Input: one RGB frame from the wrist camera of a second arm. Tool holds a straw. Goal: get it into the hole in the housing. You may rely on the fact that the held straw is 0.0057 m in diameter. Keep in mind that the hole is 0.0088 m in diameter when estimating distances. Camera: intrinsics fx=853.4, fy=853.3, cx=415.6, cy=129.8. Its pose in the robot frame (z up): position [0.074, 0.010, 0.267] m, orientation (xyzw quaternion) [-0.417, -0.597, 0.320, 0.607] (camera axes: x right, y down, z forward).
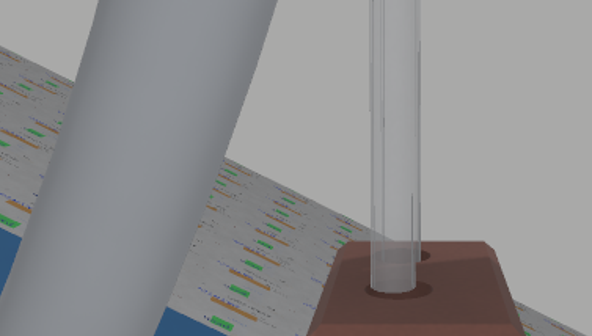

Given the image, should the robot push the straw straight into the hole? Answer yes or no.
Yes. It's lined up and straight, so slide it straight in.
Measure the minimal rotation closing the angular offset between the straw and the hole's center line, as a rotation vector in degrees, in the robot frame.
[0, 0, 0]
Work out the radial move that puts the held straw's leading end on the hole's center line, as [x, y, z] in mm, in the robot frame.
[0.8, 0.6, 0.3]
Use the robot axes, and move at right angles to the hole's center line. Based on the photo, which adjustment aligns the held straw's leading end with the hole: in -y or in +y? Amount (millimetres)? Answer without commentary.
1 mm +y
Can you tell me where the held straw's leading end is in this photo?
(393, 286)
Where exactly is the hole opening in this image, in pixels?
(398, 289)
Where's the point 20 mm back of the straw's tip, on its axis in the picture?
(393, 131)
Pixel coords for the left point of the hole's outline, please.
(364, 289)
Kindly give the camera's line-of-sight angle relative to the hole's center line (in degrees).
73
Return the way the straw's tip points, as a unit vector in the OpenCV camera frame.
[0.00, 0.99, 0.11]
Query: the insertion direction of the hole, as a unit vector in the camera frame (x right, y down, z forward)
[0.00, 0.99, 0.11]
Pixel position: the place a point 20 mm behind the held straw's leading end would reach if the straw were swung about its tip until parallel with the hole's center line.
(392, 131)
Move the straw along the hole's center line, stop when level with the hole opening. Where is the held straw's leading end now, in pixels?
(393, 287)
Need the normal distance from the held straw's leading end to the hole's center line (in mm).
1
